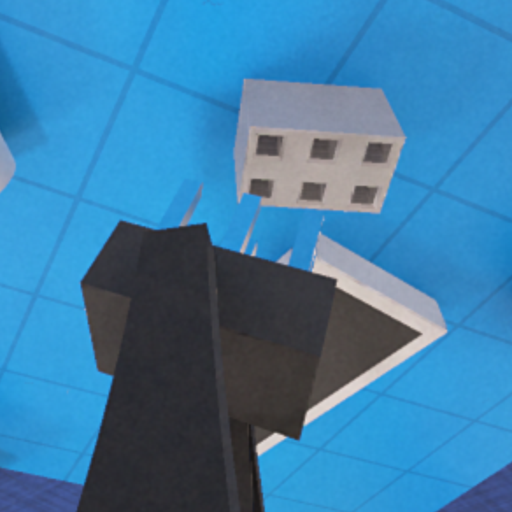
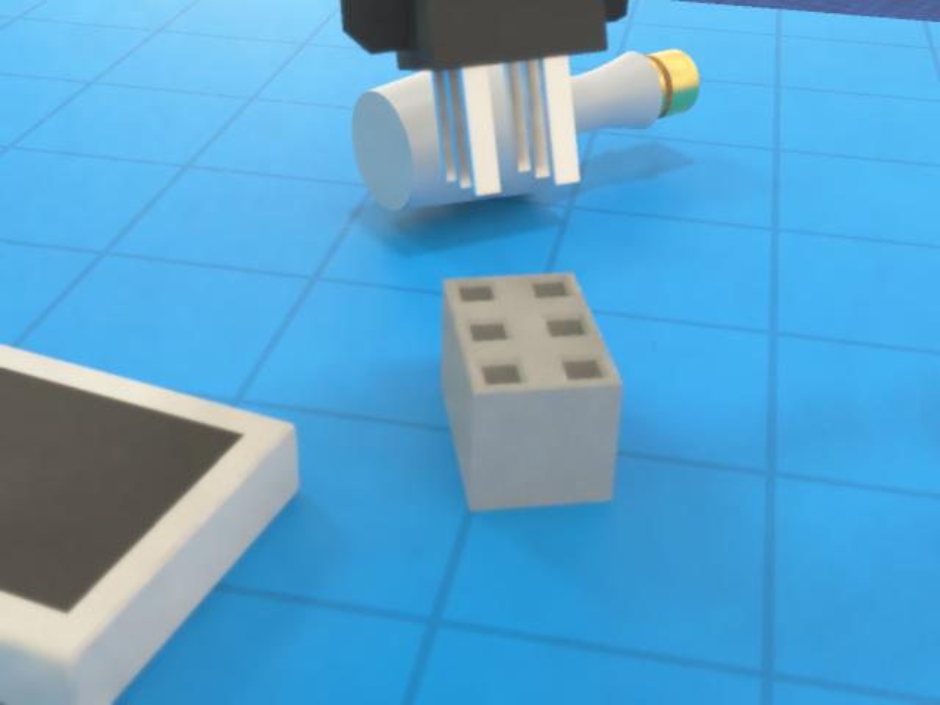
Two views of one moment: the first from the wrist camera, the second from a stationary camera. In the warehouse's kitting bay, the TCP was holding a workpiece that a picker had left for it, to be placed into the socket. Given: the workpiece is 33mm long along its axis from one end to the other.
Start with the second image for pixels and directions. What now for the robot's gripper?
Tilt the workpiece's rear end 9° to the right and 18° toward the viewer, pivoting on its leading end. Turn it 4° clockwise, as seen from its rear end. Move the workpiece 4.1 mm to the right and 15.9 mm toward the viewer. Then slide it straight in.
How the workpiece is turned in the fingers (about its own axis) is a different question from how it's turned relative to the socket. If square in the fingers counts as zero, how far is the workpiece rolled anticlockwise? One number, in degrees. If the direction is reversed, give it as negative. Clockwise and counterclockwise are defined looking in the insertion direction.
-12
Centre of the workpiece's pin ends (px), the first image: (250, 223)
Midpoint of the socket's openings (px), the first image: (318, 173)
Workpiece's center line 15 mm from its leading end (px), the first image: (227, 280)
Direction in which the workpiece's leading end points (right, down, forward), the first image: [0.33, -0.60, 0.73]
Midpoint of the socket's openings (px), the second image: (527, 326)
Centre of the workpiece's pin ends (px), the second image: (507, 180)
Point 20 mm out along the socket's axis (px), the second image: (533, 208)
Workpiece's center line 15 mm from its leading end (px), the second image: (497, 83)
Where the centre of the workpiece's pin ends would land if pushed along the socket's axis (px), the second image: (503, 276)
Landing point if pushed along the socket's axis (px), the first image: (245, 171)
